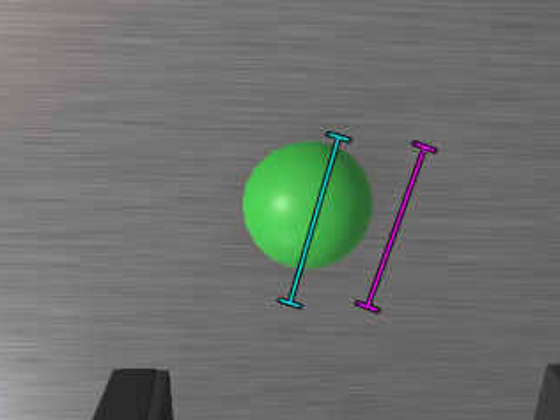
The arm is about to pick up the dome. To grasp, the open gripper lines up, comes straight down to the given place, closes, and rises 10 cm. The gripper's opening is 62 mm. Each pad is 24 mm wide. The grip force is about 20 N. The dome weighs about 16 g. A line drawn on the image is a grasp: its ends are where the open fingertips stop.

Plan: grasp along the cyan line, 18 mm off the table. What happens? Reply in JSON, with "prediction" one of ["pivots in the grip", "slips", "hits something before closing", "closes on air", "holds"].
{"prediction": "slips"}
